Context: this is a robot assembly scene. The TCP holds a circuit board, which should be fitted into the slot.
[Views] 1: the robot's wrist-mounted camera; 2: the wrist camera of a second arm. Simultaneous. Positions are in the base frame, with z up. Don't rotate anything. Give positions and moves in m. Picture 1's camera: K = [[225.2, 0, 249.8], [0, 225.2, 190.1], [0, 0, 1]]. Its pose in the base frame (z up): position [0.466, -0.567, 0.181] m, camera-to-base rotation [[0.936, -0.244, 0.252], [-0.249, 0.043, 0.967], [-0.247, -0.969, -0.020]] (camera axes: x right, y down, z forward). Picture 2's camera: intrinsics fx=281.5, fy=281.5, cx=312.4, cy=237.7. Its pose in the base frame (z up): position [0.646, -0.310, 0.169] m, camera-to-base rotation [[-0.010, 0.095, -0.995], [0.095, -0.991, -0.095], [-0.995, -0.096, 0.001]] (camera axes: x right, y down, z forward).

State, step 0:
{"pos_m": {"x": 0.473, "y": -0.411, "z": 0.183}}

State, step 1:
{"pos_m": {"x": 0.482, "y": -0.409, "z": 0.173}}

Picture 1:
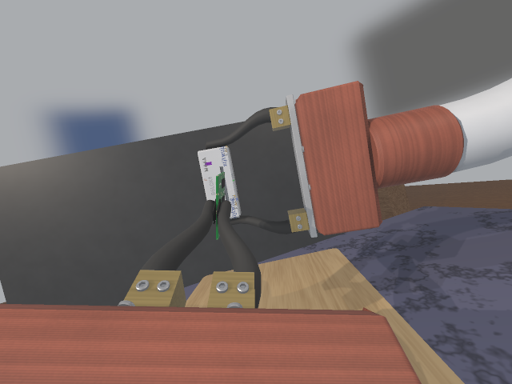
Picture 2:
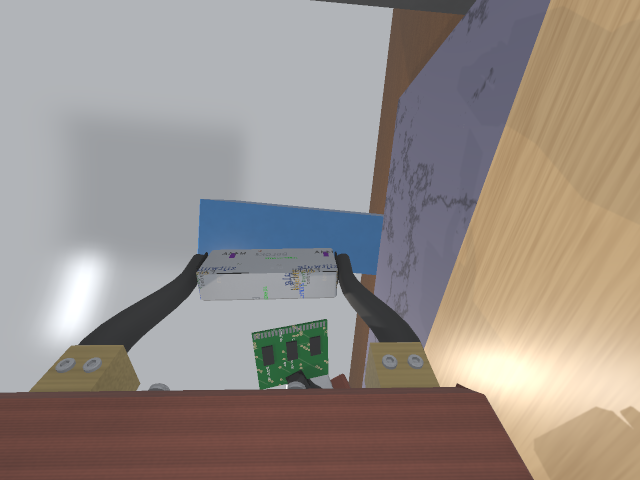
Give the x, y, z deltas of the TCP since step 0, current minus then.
{"x": 0.009, "y": 0.002, "z": -0.010}
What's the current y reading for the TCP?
-0.409 m
